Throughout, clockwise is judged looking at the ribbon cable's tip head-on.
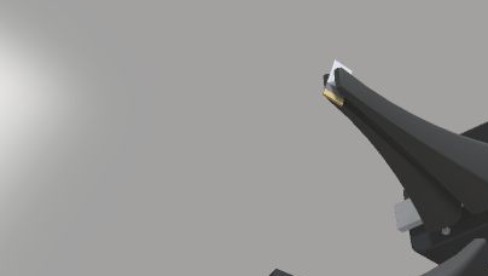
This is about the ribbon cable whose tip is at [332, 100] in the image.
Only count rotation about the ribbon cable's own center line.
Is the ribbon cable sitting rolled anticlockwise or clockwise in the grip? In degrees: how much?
Anticlockwise, 22 degrees

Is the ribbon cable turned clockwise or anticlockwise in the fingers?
Anticlockwise
